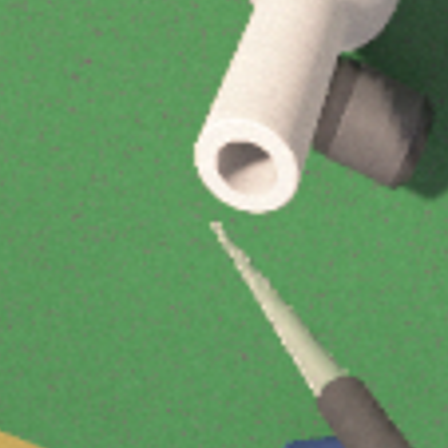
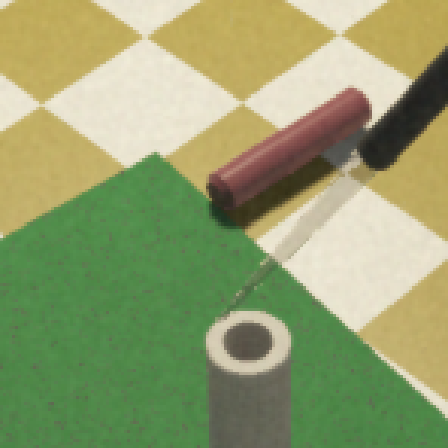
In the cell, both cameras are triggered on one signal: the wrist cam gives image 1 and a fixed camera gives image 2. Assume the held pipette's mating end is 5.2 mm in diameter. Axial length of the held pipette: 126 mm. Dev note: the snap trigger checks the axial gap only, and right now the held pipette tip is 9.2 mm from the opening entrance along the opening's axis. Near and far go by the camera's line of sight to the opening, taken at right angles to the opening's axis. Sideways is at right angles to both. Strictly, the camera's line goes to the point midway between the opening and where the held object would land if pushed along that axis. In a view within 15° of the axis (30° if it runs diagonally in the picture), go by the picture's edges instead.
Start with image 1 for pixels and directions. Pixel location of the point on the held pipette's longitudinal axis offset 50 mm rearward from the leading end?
(333, 386)

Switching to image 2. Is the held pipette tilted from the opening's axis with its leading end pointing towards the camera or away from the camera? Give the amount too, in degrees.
away, 5°

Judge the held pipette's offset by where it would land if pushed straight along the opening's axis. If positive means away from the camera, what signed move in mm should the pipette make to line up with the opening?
+2.8 mm

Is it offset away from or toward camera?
Toward

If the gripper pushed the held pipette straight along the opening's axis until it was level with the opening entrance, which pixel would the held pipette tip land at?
(220, 353)

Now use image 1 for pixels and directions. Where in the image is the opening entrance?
(246, 168)

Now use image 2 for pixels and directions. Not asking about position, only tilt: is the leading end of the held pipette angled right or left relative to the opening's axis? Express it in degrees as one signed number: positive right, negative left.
-31

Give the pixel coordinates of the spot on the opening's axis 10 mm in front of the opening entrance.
(247, 305)

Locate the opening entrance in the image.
(248, 341)

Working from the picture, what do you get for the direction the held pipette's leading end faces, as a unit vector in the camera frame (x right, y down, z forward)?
[-0.50, 0.63, 0.60]

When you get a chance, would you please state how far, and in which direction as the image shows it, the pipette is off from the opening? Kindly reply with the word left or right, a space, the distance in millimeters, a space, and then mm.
left 5.3 mm

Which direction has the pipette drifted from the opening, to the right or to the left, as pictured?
It has drifted to the left.

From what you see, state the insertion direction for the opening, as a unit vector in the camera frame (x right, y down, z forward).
[0.01, 0.78, 0.62]

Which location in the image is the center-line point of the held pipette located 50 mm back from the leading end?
(363, 165)

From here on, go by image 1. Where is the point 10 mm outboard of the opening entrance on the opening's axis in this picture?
(234, 203)

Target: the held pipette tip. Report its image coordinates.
(214, 224)

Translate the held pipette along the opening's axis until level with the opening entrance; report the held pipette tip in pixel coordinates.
(227, 192)

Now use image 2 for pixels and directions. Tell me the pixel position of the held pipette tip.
(219, 320)
